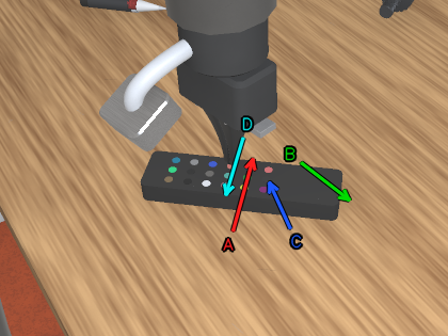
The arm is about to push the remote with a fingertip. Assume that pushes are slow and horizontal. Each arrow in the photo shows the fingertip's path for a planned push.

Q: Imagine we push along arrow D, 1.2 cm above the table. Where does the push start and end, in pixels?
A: From (242, 138) to (226, 194)

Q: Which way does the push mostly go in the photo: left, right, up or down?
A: down

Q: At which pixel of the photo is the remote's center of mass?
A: (242, 184)

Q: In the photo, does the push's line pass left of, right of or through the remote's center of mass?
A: Left of it

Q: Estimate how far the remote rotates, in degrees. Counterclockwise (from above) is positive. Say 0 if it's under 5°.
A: 26
